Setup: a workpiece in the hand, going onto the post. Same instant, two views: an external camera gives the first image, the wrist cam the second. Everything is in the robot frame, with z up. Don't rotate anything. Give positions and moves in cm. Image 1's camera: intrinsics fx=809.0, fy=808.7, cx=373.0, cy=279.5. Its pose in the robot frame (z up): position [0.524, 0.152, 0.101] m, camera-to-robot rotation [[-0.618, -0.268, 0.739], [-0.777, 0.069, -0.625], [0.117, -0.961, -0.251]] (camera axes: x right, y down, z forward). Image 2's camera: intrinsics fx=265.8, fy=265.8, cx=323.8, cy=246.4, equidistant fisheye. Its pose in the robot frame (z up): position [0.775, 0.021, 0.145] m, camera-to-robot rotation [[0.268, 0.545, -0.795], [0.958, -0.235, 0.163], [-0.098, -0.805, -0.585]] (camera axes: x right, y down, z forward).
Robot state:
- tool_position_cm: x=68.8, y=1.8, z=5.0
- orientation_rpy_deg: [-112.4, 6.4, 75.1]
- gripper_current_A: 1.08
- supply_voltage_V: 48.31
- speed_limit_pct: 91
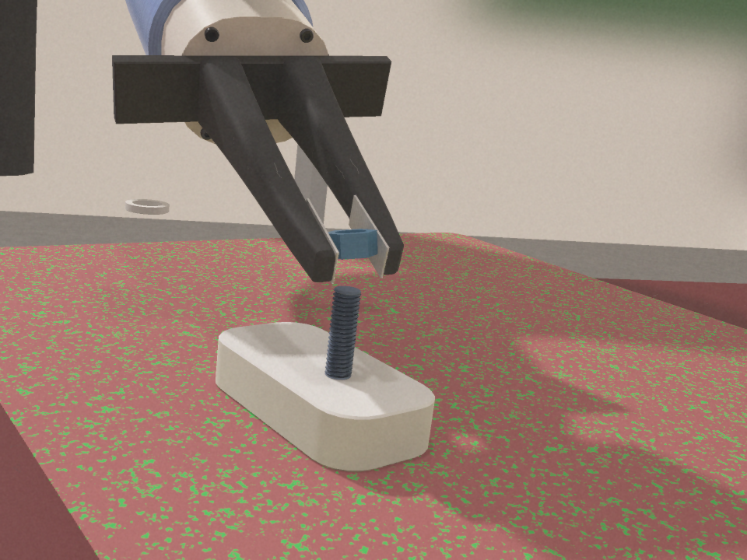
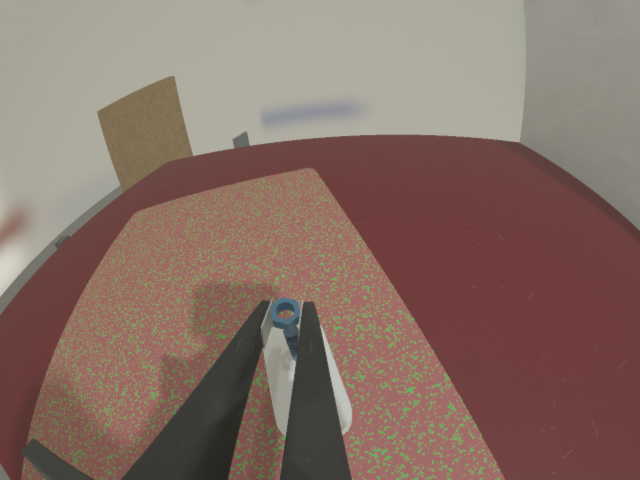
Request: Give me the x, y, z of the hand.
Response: x=68.8, y=1.8, z=5.0

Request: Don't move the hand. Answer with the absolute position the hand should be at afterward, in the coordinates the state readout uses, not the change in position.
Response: x=68.8, y=1.8, z=5.0

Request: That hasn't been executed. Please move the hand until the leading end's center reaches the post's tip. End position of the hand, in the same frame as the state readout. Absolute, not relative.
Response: x=68.8, y=1.8, z=4.0
